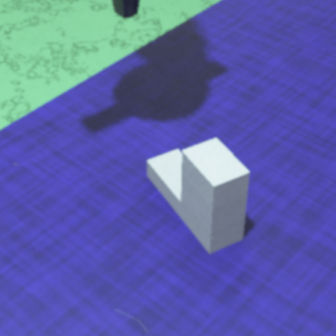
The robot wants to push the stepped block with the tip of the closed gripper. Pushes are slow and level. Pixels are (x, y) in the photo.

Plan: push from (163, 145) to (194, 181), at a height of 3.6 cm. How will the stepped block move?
It slides, and turns counterclockwise by about 10° (seen from above).
